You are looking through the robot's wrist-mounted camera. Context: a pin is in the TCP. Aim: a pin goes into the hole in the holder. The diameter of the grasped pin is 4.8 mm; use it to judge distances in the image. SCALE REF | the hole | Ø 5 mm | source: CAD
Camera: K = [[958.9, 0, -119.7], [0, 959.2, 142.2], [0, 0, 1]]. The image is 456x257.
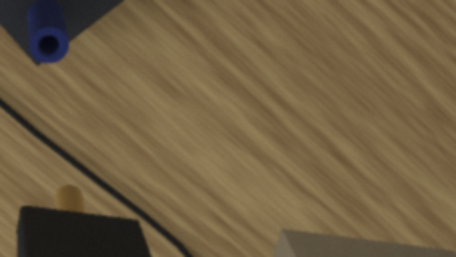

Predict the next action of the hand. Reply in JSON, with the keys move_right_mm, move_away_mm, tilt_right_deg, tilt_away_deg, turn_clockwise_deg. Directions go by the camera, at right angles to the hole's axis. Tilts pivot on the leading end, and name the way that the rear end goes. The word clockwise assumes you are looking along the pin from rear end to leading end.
{"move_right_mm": 0.0, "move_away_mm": 0.0, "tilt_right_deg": 0, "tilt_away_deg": 0, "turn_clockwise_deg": 0}
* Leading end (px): [68, 196]
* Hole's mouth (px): [49, 45]
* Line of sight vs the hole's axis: 20°
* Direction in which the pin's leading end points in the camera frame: [0.11, -0.44, 0.89]
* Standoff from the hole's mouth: 76.6 mm
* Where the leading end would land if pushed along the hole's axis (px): [49, 45]
